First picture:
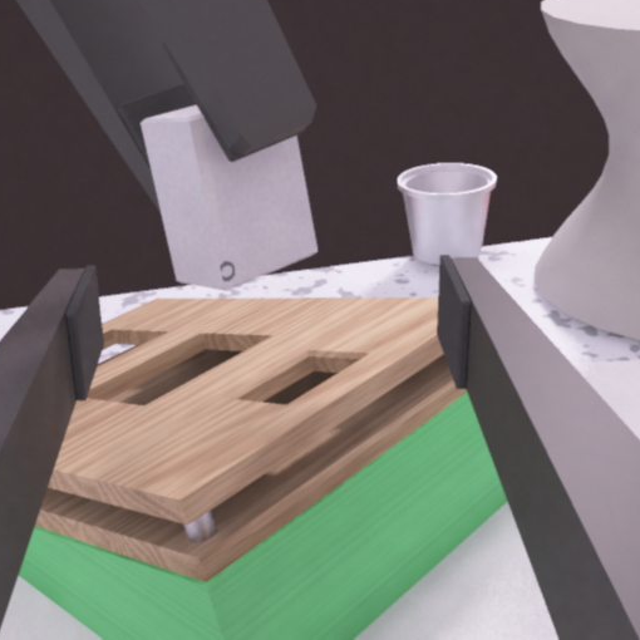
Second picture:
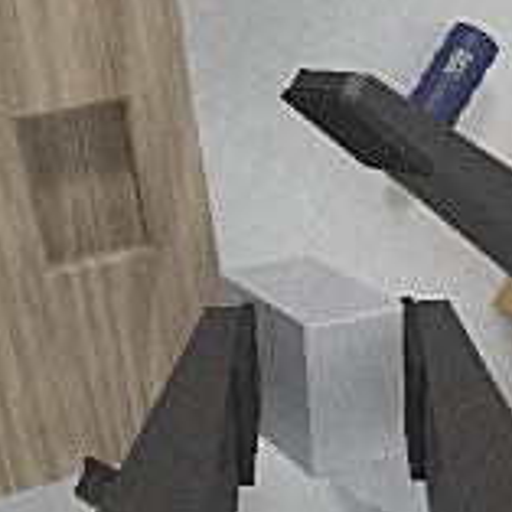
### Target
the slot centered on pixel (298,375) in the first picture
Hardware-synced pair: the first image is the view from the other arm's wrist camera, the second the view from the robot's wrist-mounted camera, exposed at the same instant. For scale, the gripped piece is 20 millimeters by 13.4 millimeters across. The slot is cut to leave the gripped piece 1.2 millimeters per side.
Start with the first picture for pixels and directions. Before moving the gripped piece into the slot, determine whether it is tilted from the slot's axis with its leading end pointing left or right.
Left

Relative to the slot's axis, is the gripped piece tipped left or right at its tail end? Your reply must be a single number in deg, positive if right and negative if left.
4

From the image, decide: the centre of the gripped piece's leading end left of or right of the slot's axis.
Left

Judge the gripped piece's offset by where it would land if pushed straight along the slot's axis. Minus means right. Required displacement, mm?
-3.4 mm

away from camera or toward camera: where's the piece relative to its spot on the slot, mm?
toward camera, 23.6 mm

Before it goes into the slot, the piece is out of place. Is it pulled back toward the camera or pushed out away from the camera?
Pulled back

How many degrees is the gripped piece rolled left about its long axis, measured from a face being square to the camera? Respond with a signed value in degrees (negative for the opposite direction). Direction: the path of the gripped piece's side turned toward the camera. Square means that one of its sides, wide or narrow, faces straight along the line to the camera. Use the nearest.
-36

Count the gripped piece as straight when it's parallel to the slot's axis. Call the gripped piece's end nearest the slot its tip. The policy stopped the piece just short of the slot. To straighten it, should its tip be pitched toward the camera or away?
Its tip should be pitched toward the camera.

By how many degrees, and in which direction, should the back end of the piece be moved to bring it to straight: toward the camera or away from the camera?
3°, away from the camera

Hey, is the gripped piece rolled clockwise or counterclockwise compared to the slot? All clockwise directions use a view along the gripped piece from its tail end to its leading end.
Clockwise

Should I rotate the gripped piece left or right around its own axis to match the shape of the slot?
Right
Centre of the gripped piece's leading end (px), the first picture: (248, 268)
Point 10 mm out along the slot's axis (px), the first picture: (284, 328)
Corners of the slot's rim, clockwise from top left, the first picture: (231, 396), (308, 351), (363, 354), (286, 402)
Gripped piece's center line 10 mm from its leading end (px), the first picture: (236, 211)
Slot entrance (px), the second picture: (88, 187)
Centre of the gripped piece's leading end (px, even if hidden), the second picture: (267, 332)
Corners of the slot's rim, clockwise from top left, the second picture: (19, 123), (126, 102), (152, 247), (50, 270)
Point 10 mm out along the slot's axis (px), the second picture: (103, 203)
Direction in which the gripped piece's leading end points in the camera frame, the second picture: [-0.46, -0.29, 0.84]
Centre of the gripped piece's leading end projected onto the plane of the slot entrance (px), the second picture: (208, 275)
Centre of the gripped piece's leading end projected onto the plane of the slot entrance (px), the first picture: (291, 421)

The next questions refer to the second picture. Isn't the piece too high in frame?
No

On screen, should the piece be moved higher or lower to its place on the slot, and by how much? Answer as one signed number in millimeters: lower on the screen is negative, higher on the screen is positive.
+15.8 mm
